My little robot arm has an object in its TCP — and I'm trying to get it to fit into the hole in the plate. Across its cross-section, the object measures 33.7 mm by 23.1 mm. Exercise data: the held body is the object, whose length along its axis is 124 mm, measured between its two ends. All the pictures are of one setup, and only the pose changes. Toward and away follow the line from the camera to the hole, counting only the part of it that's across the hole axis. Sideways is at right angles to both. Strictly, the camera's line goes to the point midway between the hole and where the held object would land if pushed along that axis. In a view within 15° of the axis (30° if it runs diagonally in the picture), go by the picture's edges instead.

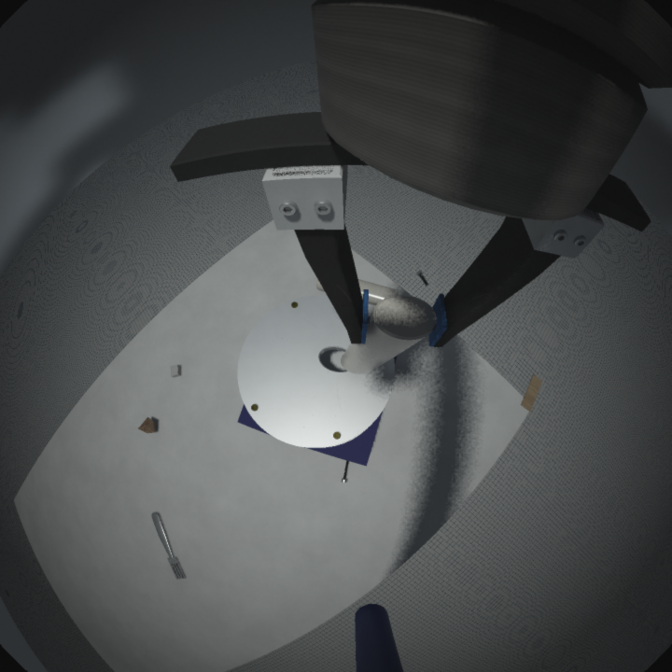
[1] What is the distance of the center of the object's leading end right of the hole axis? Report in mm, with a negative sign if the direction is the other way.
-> 20.3

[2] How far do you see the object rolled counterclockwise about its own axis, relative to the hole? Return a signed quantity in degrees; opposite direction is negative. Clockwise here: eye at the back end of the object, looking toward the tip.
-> 17.7

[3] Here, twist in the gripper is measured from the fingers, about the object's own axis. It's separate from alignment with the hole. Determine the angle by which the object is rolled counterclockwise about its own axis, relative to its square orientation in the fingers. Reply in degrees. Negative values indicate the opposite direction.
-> 3.5

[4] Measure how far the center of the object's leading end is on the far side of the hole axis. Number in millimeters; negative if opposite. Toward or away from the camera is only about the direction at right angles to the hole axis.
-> -6.8

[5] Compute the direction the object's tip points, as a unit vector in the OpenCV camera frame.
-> [-0.11, 0.26, 0.96]

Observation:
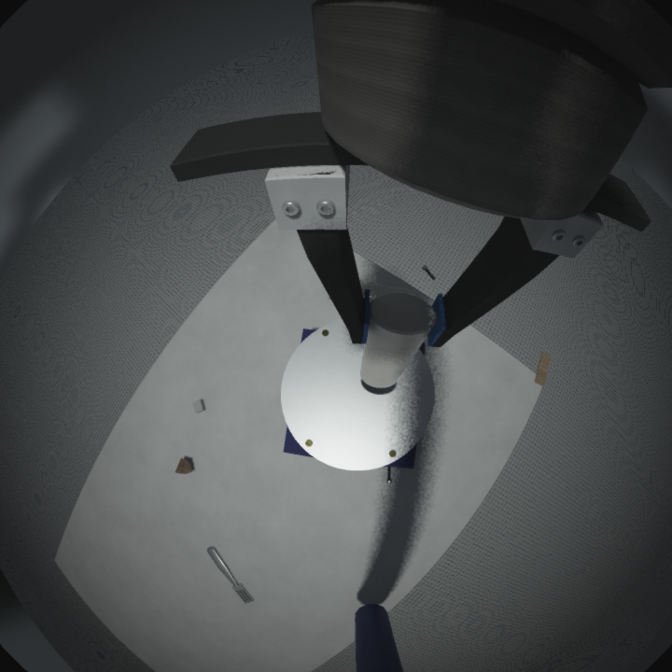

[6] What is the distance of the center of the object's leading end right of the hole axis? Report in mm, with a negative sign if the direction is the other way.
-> -2.6

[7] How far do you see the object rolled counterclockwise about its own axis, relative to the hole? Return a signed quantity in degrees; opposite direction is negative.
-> -1.8

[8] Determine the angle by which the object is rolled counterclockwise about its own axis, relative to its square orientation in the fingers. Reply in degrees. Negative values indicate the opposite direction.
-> -6.2

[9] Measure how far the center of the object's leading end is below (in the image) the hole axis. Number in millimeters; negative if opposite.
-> -2.1

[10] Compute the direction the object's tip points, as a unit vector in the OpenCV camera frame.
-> [0.05, 0.38, 0.93]

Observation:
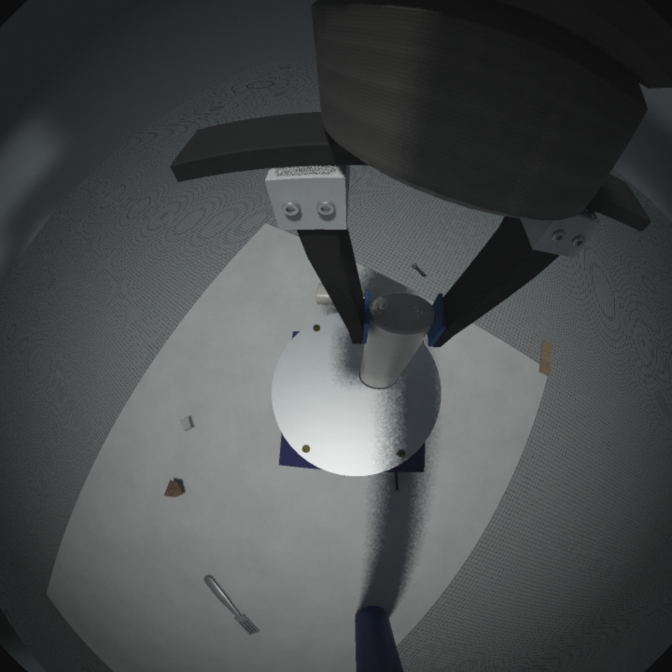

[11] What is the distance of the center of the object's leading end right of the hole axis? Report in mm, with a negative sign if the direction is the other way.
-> 0.0

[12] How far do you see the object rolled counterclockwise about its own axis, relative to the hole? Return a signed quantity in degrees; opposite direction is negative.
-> 0.0

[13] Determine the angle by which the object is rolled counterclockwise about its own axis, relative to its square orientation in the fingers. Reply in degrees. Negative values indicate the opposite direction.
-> 0.0

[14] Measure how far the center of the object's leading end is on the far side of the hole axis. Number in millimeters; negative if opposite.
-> 0.0

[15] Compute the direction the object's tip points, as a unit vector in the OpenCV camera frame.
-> [0.05, 0.38, 0.93]

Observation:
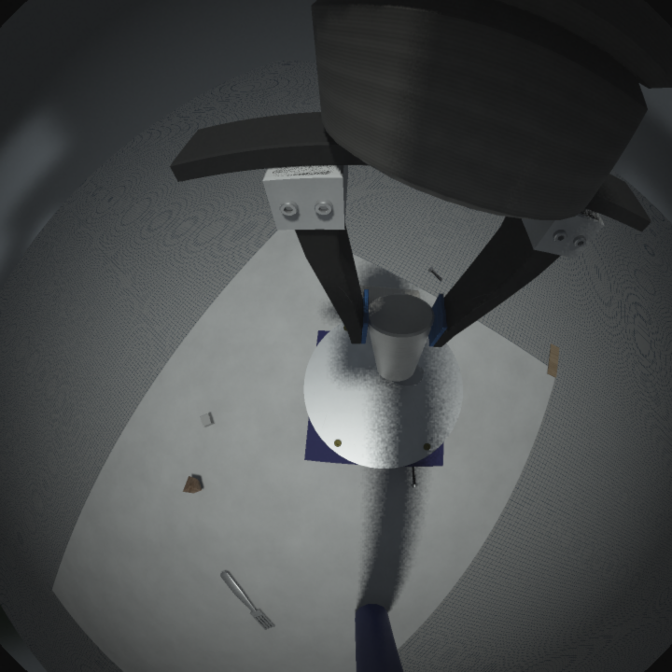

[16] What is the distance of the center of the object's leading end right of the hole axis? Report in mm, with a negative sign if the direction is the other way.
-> -12.2

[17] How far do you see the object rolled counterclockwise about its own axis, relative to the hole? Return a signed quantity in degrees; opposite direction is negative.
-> -2.9

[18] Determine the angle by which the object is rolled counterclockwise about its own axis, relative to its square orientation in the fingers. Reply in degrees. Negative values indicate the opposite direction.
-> -3.8

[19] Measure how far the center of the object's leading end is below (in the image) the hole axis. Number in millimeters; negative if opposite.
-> -1.3

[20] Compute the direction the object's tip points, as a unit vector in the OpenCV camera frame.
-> [0.18, 0.32, 0.93]

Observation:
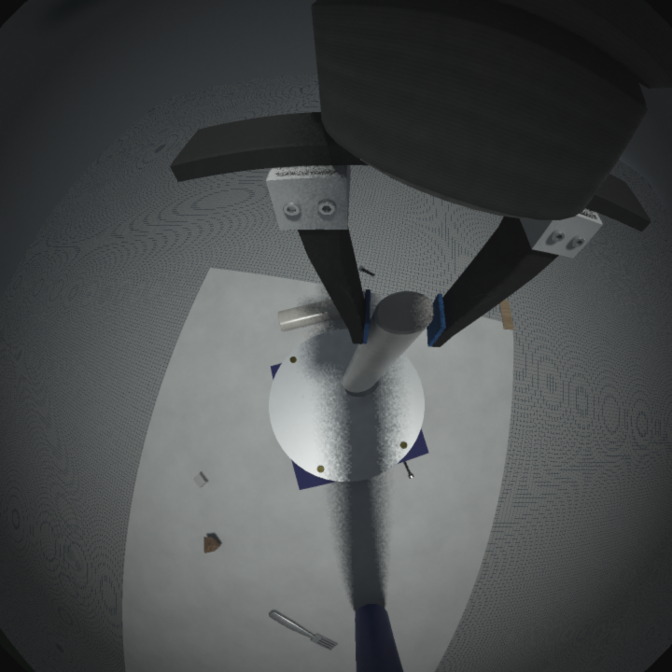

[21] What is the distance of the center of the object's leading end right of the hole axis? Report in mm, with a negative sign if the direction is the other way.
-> -2.9

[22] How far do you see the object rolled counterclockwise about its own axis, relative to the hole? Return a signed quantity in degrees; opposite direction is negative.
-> 6.8

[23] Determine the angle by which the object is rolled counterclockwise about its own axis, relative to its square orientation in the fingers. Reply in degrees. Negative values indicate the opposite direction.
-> 25.8

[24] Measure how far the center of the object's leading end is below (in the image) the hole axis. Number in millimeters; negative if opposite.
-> 0.7

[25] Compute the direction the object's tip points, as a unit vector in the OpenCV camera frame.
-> [-0.11, 0.40, 0.91]

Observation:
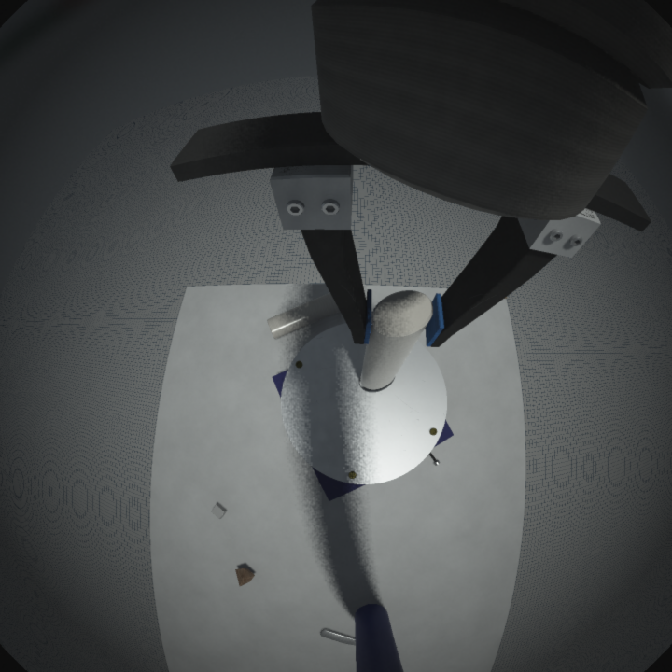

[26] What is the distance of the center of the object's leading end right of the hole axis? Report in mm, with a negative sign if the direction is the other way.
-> 0.1

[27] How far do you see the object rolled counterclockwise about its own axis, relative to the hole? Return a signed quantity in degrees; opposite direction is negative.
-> 0.0

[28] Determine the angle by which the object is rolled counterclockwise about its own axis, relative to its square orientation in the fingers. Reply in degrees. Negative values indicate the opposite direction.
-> 29.4

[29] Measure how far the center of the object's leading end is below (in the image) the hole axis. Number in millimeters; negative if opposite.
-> 0.0

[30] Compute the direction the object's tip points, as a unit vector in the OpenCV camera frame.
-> [0.04, 0.38, 0.92]

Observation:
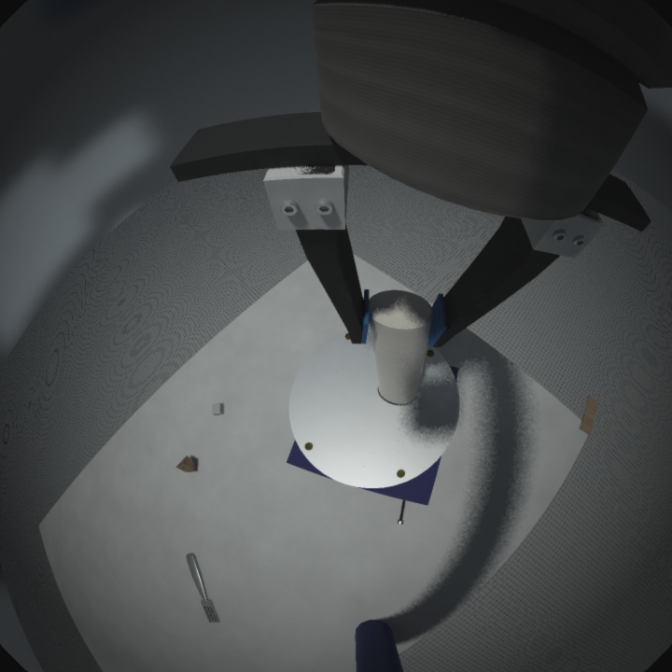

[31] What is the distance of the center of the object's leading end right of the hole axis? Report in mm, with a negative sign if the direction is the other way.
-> 0.0

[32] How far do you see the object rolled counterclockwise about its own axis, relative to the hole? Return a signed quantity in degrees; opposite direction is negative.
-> 0.0

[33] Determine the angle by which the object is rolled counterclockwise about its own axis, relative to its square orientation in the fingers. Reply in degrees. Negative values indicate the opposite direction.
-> -14.9

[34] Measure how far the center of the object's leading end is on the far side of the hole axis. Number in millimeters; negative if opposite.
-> 0.0

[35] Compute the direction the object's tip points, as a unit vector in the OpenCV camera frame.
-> [0.18, 0.50, 0.85]

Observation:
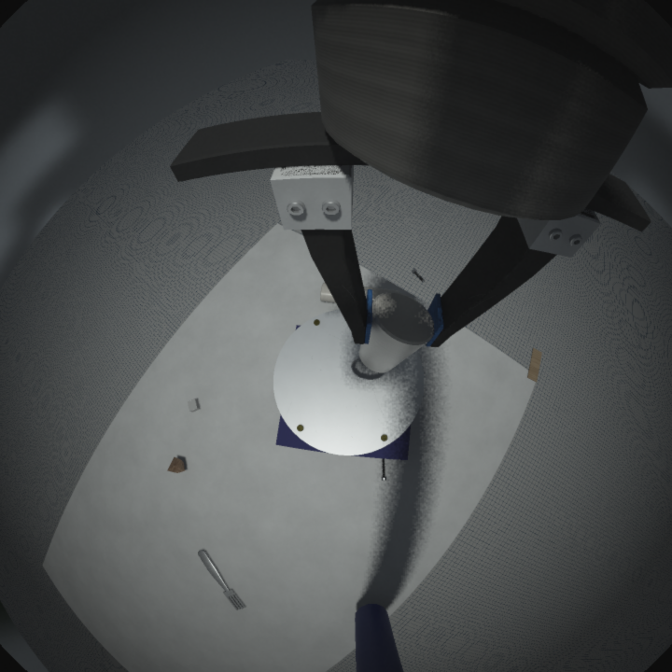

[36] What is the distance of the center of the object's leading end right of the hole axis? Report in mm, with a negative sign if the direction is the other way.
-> 4.2

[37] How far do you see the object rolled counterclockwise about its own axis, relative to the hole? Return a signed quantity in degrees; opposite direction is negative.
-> -28.2

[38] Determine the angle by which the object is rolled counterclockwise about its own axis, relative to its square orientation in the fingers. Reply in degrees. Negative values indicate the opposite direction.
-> -31.8

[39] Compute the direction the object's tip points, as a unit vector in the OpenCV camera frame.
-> [0.03, 0.23, 0.97]
